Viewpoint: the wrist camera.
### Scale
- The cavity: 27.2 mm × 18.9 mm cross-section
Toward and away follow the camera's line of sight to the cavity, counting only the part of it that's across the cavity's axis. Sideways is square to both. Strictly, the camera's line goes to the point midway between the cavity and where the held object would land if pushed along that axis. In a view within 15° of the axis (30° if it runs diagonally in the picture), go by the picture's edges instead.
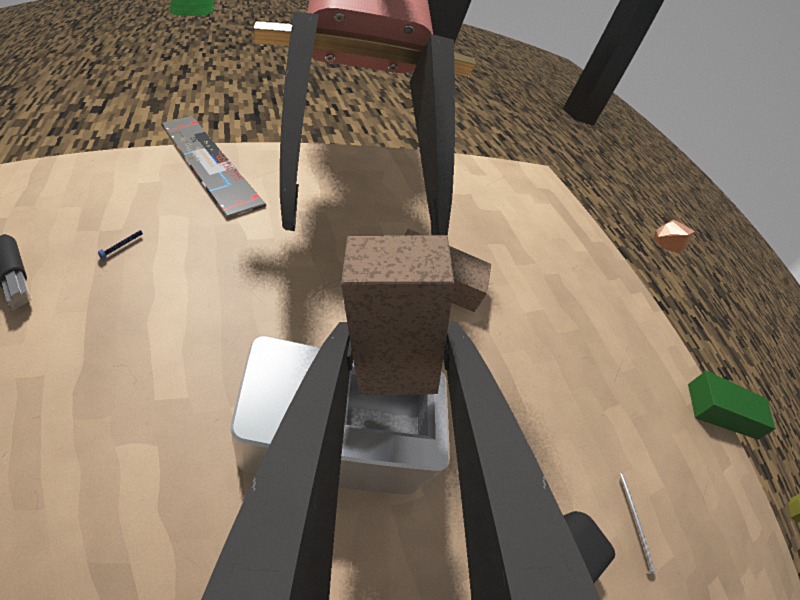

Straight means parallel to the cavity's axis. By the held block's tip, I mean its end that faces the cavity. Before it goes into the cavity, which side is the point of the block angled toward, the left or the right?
It's angled toward the right.
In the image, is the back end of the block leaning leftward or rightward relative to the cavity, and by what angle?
Leftward, 15°
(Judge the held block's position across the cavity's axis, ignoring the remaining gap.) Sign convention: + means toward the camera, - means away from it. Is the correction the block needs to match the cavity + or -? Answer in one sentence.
The correction is +.
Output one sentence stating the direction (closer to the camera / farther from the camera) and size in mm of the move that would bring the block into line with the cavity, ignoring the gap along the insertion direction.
Move it 5 mm closer to the camera.
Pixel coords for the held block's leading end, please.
(398, 373)
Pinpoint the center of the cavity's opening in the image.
(390, 402)
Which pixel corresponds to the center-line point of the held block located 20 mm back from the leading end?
(398, 336)
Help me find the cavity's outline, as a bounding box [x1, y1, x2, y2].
[347, 371, 430, 433]
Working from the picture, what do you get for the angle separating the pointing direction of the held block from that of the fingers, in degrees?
69
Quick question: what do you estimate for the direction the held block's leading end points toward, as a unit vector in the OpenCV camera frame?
[0.00, 0.66, 0.75]
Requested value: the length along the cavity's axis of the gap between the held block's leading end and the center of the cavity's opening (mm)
10
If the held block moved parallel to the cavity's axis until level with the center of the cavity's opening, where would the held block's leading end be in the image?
(390, 387)
